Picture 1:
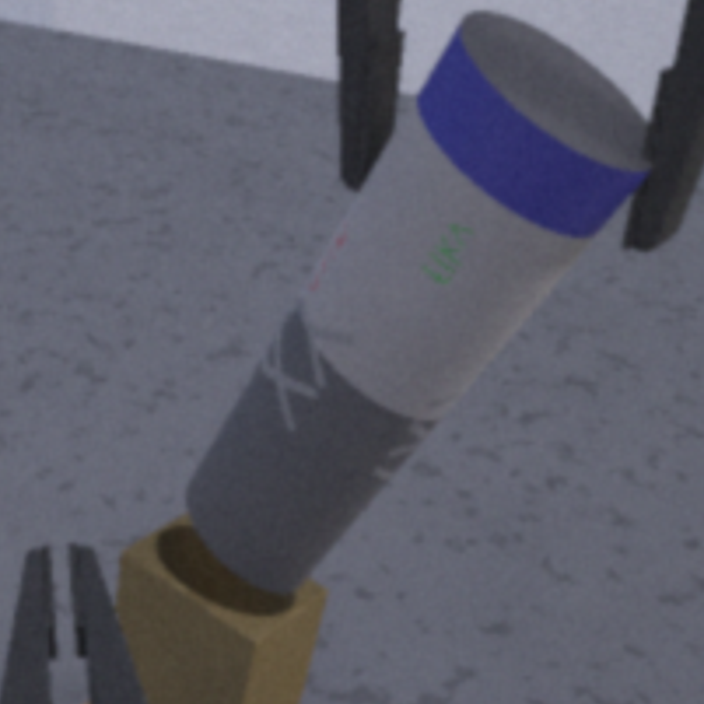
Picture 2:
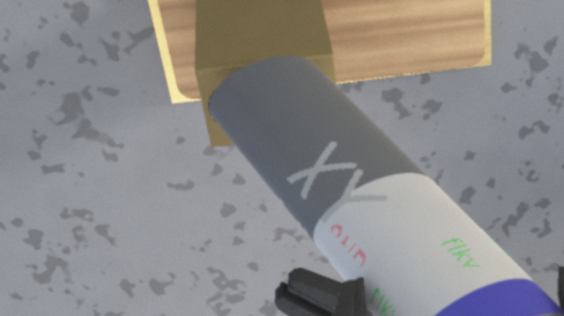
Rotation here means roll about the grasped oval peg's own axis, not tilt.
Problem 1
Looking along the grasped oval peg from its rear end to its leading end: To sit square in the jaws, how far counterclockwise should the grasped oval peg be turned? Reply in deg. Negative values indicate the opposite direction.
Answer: 2.2
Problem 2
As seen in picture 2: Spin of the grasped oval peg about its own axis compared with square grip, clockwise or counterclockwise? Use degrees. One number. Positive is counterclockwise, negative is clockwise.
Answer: -2.2
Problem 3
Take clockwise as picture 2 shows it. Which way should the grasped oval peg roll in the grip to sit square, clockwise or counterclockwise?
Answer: counterclockwise
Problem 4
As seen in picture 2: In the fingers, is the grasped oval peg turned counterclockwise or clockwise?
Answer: clockwise
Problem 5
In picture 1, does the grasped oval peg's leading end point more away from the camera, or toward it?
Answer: away
